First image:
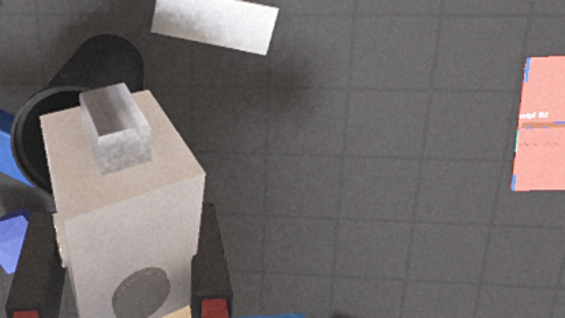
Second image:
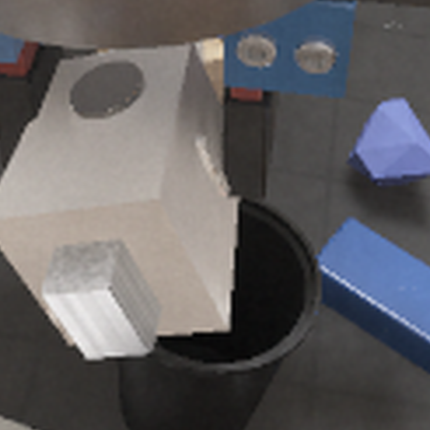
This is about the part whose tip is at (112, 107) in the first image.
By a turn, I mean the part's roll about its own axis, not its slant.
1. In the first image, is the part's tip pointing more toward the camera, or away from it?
toward
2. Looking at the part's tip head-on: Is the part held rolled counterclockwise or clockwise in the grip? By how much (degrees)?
counterclockwise, 19°
